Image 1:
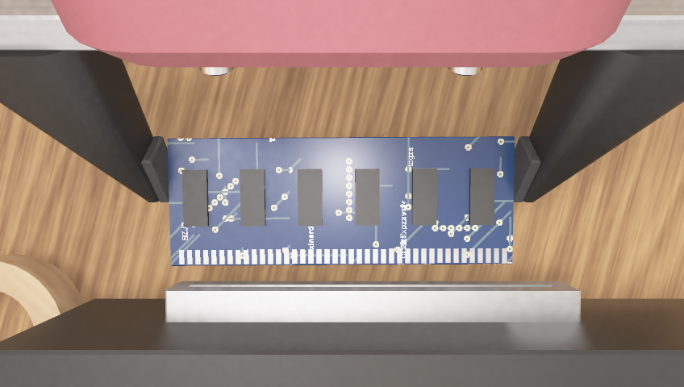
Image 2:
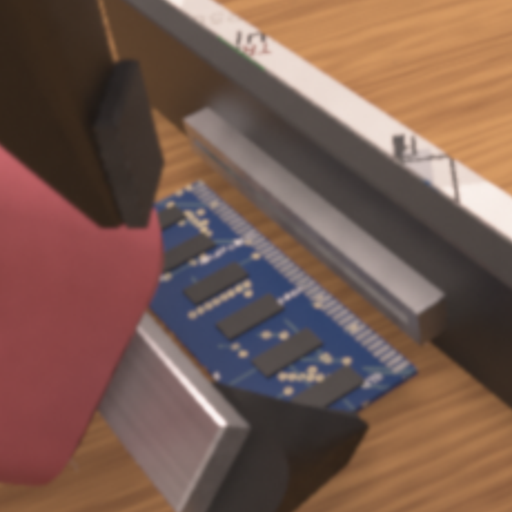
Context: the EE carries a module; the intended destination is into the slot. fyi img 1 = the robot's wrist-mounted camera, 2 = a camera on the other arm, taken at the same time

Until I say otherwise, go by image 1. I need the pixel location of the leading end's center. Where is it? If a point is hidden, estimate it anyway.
[341, 264]
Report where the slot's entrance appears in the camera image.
[371, 285]
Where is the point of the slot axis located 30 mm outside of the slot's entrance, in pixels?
[371, 157]
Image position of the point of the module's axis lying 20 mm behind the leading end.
[341, 184]
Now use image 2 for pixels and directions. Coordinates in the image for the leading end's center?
[296, 266]
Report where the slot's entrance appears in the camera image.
[287, 220]
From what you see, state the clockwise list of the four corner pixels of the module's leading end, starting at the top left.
[204, 183], [411, 363], [412, 368], [205, 188]
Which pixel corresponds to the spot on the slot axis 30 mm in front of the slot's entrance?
[172, 287]
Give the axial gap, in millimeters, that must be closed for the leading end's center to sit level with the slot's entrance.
4 mm
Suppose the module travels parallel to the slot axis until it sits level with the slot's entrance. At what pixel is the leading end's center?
[310, 258]
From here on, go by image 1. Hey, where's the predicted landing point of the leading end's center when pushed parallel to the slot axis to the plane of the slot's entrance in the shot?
[341, 279]
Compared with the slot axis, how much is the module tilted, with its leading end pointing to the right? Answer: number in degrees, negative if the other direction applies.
+0.3
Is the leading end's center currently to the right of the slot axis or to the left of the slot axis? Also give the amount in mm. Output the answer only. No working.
7 mm left
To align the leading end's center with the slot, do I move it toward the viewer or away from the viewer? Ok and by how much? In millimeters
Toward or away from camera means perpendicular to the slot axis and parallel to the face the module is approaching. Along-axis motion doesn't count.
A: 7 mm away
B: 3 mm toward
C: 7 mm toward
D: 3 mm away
C
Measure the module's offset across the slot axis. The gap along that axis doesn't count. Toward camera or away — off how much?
7 mm away from the camera.
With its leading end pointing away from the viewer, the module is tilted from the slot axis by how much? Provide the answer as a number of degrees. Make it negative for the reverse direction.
+2.2
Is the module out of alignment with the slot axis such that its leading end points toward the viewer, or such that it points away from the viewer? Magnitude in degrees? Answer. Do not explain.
2.2 degrees away
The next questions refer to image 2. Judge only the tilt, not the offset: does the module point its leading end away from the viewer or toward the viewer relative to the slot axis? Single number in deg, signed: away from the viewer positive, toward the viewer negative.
+1.7
